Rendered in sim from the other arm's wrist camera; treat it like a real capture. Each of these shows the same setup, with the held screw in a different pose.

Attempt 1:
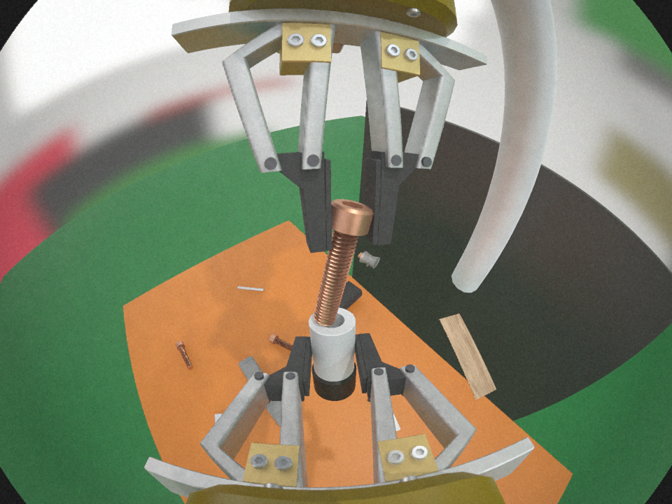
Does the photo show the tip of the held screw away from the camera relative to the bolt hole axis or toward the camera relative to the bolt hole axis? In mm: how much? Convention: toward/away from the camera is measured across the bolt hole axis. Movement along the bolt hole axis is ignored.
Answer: toward, 0.9 mm
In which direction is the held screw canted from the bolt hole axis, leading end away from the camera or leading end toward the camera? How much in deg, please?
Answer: away, 4 degrees
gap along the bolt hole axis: 1.5 mm

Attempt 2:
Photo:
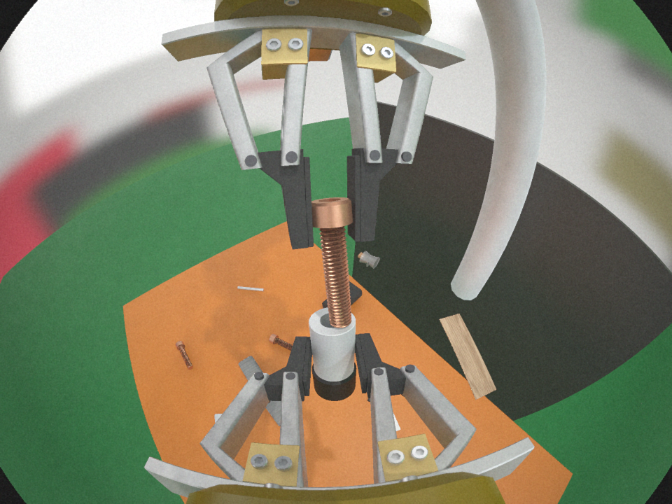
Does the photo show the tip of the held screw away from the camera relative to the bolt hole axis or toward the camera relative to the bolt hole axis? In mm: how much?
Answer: toward, 3.6 mm
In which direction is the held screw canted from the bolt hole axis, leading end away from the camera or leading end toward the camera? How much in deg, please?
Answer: toward, 2 degrees
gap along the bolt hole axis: 1.5 mm

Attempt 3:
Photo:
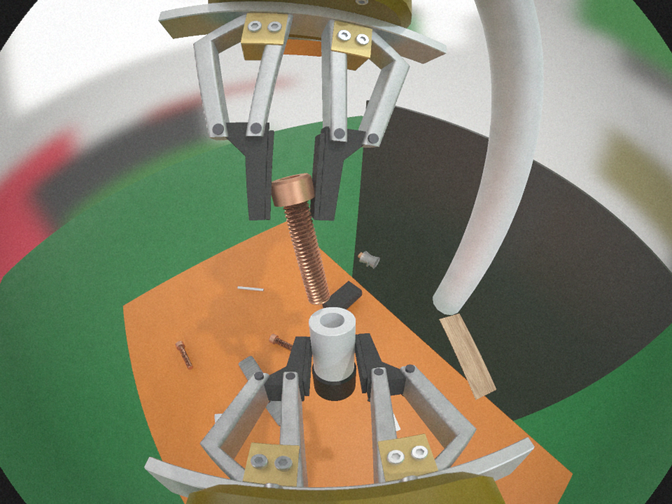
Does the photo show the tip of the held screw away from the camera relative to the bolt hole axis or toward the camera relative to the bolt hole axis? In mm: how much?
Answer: away, 2.6 mm
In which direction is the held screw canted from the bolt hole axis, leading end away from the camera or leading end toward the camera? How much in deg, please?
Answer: away, 2 degrees
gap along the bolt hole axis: 12.7 mm
